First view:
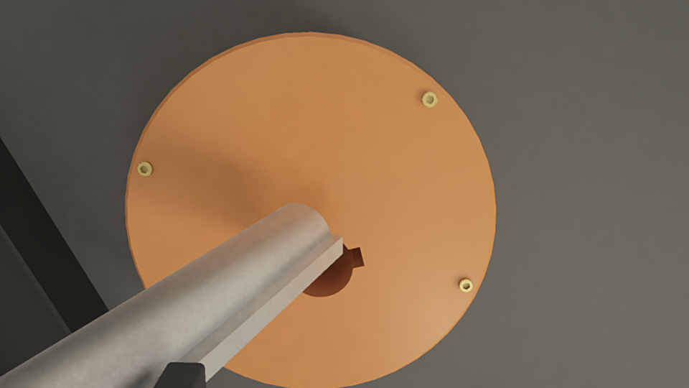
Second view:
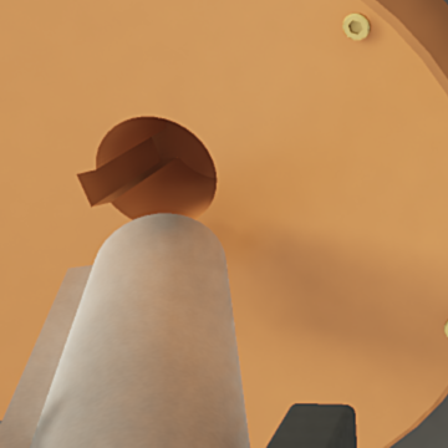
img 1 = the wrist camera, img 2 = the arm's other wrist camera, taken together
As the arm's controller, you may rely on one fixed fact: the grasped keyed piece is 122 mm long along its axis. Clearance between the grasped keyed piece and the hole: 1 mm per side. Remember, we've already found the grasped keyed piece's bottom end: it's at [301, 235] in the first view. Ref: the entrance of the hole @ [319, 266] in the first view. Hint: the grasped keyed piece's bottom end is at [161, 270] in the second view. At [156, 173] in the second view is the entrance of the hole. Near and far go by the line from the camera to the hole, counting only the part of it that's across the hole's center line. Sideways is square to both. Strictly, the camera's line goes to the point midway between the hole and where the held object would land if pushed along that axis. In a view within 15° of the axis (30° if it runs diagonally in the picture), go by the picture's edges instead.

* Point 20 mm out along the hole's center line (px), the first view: [316, 284]
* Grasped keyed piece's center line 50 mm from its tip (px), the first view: [221, 295]
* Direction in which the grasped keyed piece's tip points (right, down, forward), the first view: [0.44, -0.31, 0.84]
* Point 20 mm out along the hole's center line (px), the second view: [112, 203]
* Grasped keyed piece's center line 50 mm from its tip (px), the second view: [153, 352]
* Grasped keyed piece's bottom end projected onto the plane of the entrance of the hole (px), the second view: [192, 242]
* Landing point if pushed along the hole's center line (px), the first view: [304, 224]
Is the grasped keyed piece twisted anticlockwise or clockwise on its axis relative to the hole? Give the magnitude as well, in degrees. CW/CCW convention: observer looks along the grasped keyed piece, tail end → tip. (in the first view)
Clockwise, 15°
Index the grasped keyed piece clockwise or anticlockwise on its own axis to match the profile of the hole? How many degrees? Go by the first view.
Anticlockwise, 15°
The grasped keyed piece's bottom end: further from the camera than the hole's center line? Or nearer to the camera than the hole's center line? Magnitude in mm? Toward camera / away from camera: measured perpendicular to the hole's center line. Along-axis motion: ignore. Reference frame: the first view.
Nearer, 18 mm
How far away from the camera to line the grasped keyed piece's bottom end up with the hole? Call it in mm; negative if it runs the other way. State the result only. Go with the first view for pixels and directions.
+18
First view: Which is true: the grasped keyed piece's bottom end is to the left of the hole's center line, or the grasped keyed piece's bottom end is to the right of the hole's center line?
Left
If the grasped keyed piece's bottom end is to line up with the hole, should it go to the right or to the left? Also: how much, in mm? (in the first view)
Right, 10 mm
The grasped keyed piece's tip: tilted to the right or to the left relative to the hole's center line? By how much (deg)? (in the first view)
Right, 24°
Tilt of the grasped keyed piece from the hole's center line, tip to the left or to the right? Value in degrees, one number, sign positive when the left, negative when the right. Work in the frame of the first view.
-24
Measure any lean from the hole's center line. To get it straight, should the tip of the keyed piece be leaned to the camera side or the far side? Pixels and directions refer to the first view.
Lean it 13° to the far side.
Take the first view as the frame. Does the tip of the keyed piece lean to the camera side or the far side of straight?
It leans to the camera side, by 13°.
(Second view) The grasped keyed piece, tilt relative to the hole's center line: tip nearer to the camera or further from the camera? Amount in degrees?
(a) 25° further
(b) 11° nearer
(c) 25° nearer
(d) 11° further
a
